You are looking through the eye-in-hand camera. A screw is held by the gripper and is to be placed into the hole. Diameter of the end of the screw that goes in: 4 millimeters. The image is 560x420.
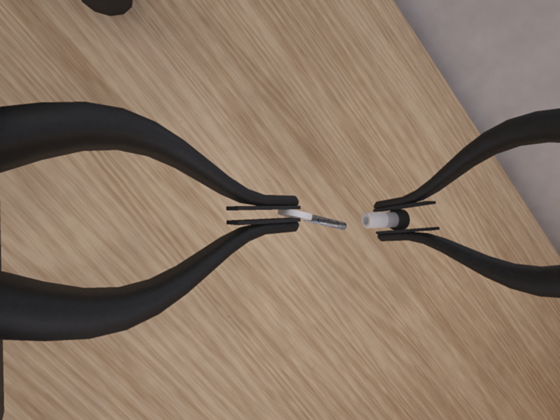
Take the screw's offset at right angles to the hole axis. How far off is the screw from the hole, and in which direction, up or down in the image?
3 mm down
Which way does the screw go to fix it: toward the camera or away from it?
Away from the camera, 7 mm.
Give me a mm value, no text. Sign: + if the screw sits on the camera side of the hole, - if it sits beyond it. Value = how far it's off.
7
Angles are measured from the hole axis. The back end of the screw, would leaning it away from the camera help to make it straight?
Yes
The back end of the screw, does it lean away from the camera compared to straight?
No
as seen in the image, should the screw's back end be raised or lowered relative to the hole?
it should be lowered.
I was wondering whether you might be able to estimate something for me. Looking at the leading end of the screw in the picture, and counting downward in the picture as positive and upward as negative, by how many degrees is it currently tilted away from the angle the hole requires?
+11°
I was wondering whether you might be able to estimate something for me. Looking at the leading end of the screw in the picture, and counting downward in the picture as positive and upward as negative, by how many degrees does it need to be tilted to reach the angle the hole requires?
-11°
